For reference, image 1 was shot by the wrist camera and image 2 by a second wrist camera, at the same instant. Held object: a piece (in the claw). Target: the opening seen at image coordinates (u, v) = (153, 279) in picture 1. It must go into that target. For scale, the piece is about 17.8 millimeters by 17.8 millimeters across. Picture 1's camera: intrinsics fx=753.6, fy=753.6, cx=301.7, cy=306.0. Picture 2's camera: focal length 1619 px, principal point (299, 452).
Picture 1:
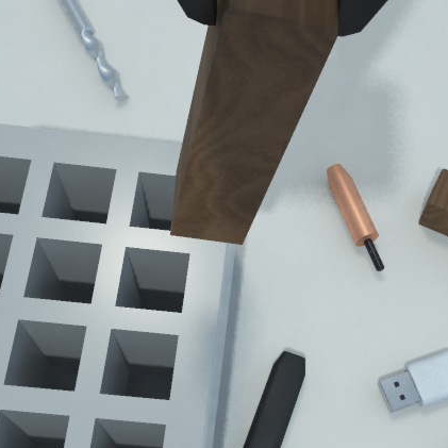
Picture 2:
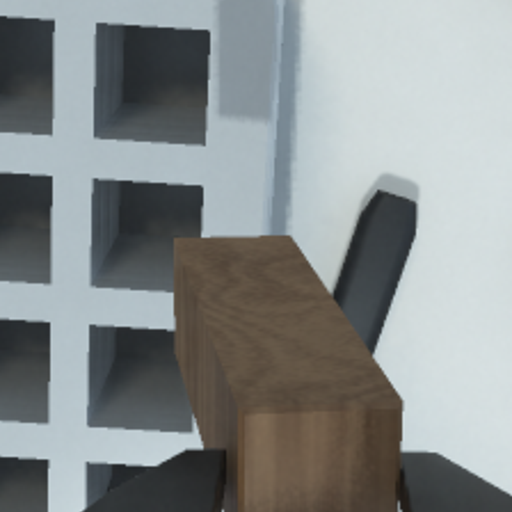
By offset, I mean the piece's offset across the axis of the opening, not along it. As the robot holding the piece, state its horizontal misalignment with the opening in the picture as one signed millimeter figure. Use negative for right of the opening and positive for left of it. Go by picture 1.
-17.3 mm

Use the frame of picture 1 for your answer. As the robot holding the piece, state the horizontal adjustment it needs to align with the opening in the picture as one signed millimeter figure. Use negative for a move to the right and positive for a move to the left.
+17.3 mm

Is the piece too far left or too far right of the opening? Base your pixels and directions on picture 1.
right

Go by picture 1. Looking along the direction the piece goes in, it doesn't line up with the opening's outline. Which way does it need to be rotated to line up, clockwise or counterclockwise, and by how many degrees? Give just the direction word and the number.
clockwise 3.0

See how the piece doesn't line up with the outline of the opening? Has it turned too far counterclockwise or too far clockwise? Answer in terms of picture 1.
counterclockwise

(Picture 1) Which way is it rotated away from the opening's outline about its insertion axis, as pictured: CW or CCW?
CCW

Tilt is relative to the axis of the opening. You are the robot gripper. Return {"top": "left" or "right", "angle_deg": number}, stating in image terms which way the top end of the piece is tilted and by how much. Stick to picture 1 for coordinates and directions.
{"top": "right", "angle_deg": 9.4}

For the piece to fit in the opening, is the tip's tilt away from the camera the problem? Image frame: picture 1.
Yes

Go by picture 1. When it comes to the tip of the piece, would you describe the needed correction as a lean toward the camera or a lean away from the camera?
Toward

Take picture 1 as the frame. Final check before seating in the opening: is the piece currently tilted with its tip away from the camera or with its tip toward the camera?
It is tilted with its tip 2.6° away from the camera.
